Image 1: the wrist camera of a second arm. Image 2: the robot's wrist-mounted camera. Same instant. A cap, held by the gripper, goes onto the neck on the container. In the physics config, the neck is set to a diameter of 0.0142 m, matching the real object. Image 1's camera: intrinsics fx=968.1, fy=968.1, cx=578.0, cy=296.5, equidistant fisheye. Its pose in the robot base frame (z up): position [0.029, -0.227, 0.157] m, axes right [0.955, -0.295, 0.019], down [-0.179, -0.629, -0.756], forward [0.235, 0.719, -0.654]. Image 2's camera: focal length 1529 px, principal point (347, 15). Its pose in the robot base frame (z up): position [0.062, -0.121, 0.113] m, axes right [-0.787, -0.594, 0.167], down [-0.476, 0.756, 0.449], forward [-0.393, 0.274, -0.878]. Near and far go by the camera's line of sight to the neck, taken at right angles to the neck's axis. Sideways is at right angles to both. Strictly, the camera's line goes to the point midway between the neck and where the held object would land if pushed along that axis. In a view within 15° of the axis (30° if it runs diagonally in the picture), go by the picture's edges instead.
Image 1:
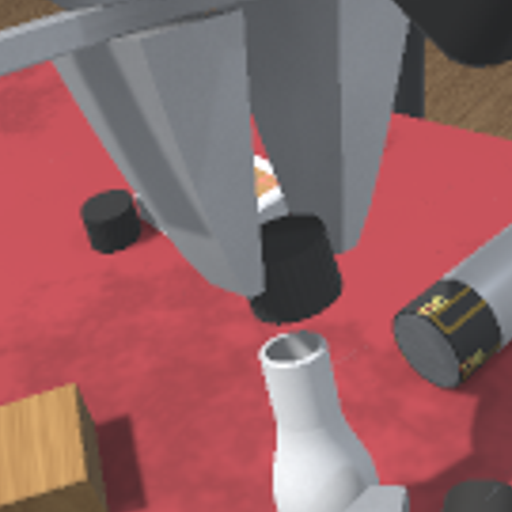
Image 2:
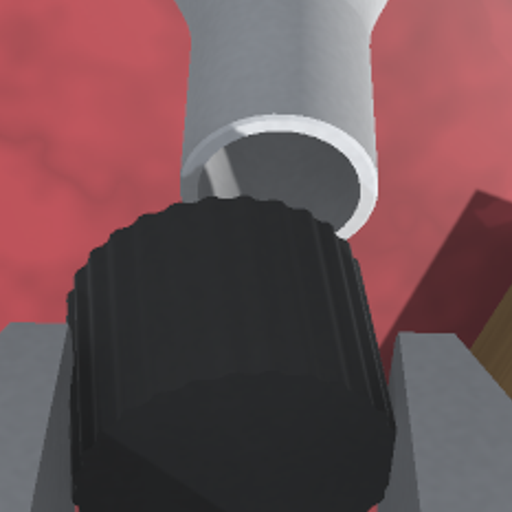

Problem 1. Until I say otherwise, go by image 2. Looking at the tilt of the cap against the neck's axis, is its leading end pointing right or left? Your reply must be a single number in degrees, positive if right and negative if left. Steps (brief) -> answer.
Leading end at (216, 301)
10 mm back along its center line: (232, 426)
If it were straight, that would be at (209, 425)
The difference has a component of 22.5 px right
At about 16.34 px/mm, that's 22.5 / 16.34 = 1.4 mm
Its tail end leans asin(1.4 / 10) = 8° that way, so its leading end points left
Answer: -8
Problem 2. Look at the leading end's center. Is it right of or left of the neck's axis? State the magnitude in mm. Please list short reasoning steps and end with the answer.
Leading end at (216, 301), neck at (279, 192)
Gap along the axis ≈ 9.8 mm
Pushed straight on, it lands at (221, 197)
Its miss has a component of 57.5 px left
Scale that way ≈ 14.01 px/mm
Offset = 57.5 / 14.01 = 4.1 mm
Answer: 4.1 mm left
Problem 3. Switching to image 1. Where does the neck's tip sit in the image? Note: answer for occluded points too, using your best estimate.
(292, 347)
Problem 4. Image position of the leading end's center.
(297, 296)
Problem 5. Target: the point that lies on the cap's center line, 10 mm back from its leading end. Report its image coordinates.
(283, 255)
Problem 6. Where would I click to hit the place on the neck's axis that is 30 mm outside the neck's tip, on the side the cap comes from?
(265, 213)
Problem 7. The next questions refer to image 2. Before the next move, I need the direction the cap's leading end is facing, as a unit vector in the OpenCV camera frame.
[-0.16, -0.62, 0.77]
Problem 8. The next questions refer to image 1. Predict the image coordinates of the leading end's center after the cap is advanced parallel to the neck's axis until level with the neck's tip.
(306, 338)
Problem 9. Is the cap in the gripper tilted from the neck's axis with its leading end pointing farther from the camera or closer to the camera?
farther
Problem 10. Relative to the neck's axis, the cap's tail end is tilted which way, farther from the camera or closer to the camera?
closer
